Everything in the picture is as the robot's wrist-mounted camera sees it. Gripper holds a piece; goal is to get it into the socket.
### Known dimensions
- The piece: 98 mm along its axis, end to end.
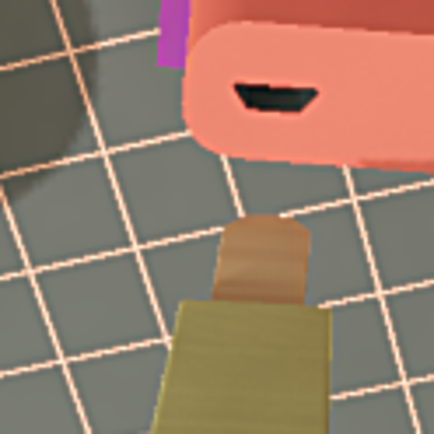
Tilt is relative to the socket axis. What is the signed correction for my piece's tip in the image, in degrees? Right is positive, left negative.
-4°
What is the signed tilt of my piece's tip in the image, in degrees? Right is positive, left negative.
4°
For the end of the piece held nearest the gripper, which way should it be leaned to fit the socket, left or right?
right
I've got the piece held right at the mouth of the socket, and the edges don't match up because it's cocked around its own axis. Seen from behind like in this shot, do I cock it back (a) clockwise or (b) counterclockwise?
a
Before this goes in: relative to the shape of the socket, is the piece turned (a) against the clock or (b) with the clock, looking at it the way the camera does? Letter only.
a
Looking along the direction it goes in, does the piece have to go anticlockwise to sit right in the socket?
No
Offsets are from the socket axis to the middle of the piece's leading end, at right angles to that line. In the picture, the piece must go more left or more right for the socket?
More right
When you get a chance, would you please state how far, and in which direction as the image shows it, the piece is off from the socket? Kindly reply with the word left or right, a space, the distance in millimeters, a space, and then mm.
left 0.7 mm
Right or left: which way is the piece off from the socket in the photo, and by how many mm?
Left, 0.7 mm
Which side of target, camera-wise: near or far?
Far.
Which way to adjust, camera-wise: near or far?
Near.
